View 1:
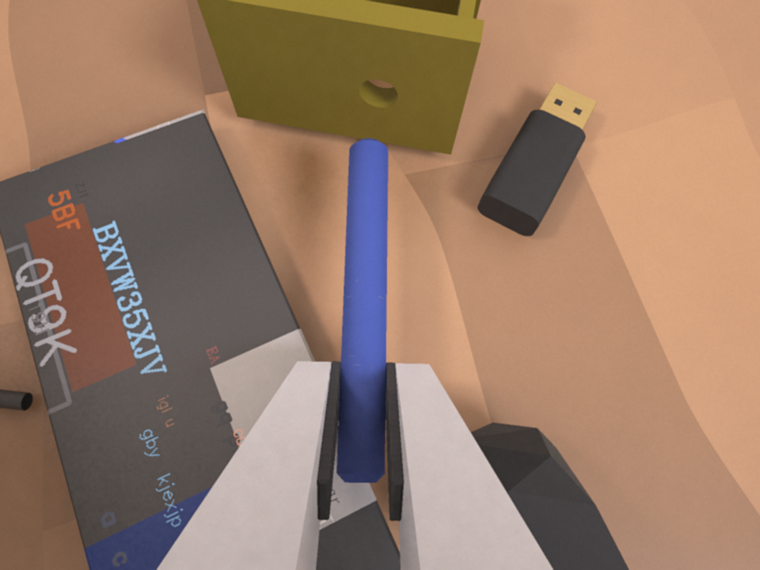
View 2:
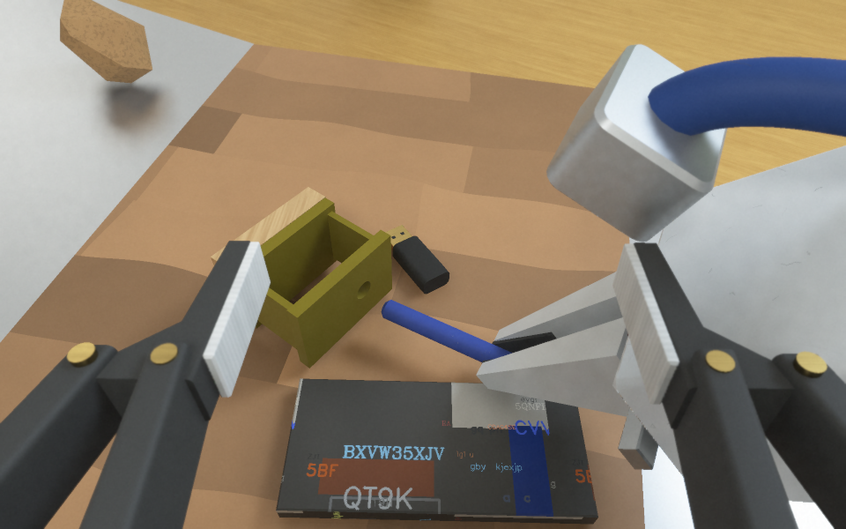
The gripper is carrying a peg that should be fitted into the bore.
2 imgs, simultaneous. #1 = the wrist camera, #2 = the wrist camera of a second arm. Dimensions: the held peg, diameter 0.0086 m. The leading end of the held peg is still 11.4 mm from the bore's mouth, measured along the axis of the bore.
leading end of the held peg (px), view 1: (368, 145)
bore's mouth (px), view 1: (378, 93)
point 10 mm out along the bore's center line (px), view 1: (369, 131)
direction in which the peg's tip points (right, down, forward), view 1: [0.01, -0.94, 0.34]
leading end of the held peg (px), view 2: (384, 307)
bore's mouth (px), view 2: (363, 290)
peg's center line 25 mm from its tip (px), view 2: (436, 330)
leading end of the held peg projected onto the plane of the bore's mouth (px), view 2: (364, 294)
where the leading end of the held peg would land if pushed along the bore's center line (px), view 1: (378, 104)

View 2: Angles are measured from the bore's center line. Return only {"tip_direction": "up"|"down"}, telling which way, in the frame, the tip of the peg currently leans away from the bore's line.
{"tip_direction": "down"}

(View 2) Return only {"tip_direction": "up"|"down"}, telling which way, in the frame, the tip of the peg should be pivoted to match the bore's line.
{"tip_direction": "up"}

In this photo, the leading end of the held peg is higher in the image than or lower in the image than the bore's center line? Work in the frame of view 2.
lower

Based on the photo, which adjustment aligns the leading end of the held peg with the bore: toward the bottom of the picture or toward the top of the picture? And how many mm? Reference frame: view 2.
up, 2 mm

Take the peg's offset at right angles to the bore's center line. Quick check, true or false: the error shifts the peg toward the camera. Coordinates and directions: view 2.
False

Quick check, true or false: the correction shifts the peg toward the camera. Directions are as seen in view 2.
True

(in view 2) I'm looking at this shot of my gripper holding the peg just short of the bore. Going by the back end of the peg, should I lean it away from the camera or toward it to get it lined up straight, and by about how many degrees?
Toward the camera, 5.6°

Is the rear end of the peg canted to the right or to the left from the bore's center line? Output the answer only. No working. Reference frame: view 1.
right
